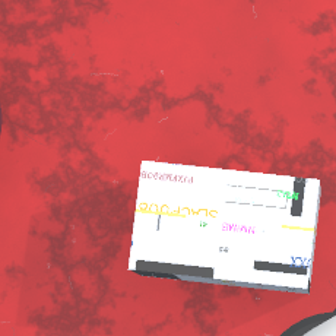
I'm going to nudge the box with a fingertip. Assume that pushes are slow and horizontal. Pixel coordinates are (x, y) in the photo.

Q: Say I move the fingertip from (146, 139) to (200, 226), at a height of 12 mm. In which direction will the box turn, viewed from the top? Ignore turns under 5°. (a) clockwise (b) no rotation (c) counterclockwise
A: c
